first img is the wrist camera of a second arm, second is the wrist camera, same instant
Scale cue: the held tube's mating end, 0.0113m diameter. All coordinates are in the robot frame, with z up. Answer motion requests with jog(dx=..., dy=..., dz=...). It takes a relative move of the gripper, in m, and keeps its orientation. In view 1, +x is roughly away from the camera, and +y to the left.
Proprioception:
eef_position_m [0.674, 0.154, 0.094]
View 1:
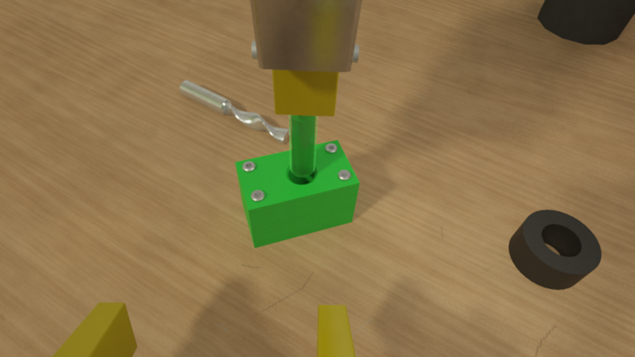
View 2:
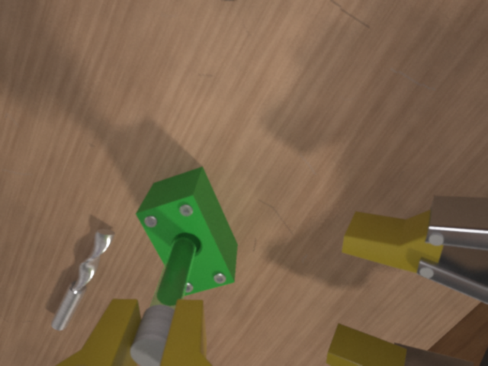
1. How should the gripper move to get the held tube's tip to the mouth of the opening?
jog(dx=-0.001, dy=0.000, dz=-0.002)
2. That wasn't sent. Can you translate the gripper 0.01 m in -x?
jog(dx=-0.010, dy=0.000, dz=0.000)
